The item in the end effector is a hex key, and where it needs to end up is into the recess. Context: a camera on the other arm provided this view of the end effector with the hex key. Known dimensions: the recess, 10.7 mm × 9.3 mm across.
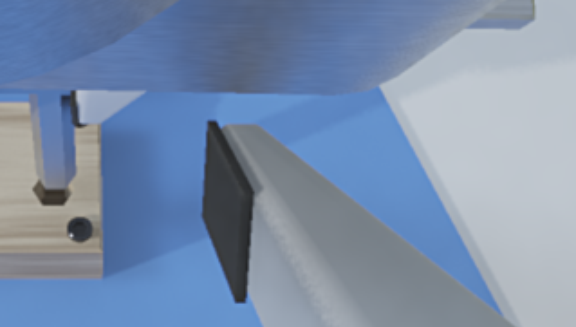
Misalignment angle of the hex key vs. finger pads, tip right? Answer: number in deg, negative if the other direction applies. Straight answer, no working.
+2
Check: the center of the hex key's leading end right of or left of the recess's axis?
right
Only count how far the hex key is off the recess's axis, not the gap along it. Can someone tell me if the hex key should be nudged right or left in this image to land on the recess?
It should be nudged left.
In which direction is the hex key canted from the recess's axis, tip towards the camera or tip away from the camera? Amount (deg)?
4° towards
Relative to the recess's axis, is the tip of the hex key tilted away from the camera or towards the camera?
towards
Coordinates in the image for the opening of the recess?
(53, 189)
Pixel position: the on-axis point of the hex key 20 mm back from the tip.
(52, 125)
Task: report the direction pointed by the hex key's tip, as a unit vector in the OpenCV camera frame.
[0.06, 0.62, 0.78]
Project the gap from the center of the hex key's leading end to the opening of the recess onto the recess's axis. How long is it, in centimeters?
0.69 cm
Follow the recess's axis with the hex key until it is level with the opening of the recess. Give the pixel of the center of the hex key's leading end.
(57, 189)
